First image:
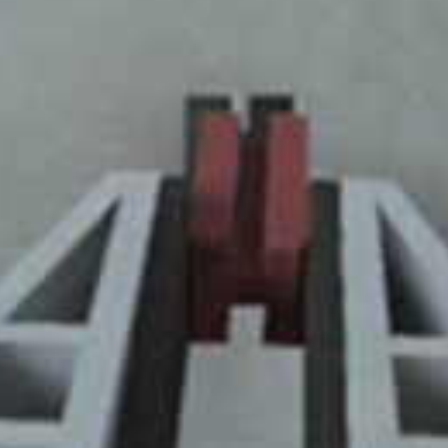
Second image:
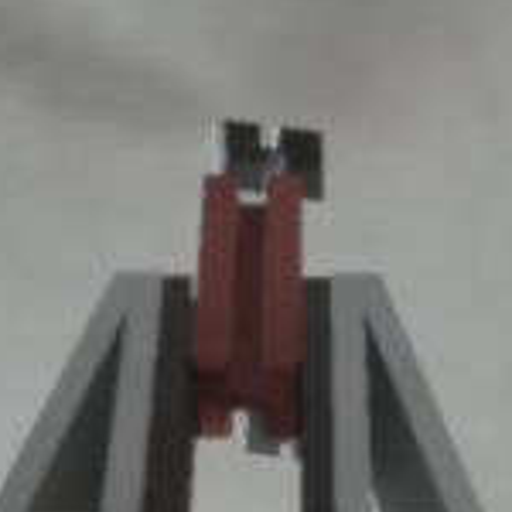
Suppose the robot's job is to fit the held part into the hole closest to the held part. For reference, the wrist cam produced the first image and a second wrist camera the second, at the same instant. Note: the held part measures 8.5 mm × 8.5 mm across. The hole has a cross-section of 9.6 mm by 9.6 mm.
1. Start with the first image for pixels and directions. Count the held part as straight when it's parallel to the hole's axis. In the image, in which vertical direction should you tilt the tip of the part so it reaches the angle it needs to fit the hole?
Down

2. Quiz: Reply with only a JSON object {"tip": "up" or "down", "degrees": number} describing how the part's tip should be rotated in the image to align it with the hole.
{"tip": "down", "degrees": 16}

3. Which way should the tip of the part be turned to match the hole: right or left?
Left

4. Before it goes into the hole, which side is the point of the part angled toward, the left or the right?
It's angled toward the right.
